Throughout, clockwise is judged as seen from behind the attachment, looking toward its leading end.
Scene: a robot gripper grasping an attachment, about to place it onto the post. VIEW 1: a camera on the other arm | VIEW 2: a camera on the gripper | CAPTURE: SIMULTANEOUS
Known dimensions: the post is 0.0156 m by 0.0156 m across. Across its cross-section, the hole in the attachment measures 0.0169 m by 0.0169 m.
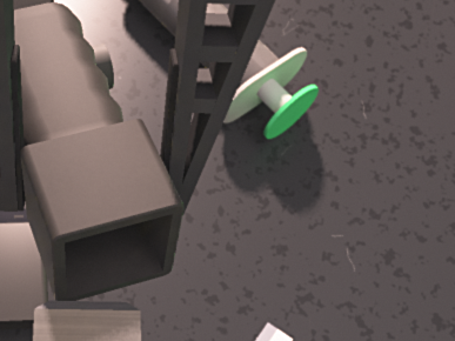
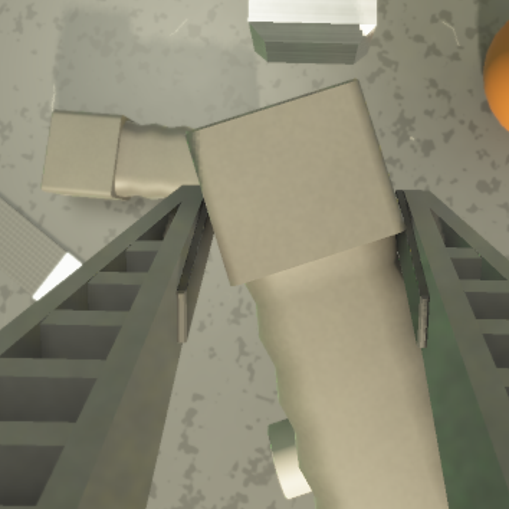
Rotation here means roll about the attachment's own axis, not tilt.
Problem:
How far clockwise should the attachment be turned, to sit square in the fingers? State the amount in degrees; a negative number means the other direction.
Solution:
-1
